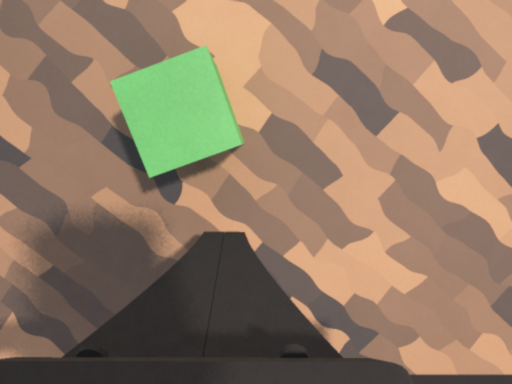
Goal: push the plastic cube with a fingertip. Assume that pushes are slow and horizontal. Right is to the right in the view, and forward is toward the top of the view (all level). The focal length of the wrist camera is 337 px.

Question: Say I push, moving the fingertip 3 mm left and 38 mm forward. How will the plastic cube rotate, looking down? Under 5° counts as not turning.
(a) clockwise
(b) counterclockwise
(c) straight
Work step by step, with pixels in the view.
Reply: The push goes from (224, 242) to (215, 133).
In the view, it goes mostly up.
The center of mass is at (186, 116).
The push's line passes right of the center of mass.
Pushing up, right of the center of mass, turns it counterclockwise.
Answer: b

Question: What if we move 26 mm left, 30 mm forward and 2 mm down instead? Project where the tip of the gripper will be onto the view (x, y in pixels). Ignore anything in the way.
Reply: (149, 158)
